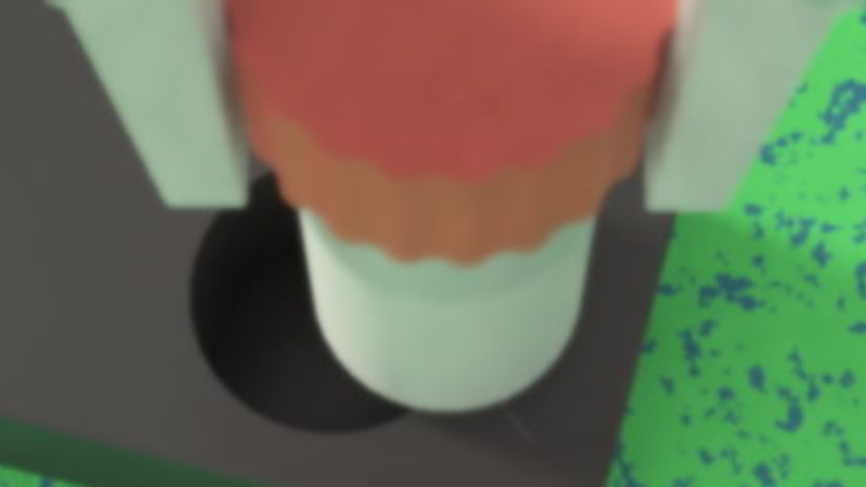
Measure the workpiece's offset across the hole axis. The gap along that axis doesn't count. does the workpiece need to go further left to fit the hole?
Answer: yes
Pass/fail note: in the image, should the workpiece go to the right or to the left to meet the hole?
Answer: To the left
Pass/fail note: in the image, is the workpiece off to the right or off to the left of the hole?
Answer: Off to the right
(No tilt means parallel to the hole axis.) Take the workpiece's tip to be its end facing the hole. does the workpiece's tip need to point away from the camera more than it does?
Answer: yes
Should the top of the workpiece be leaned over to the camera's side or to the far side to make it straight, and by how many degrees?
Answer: To the camera's side, 3.5 degrees.
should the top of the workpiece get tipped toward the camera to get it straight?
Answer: yes
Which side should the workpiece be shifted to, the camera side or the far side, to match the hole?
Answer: The far side, 0.6 mm.
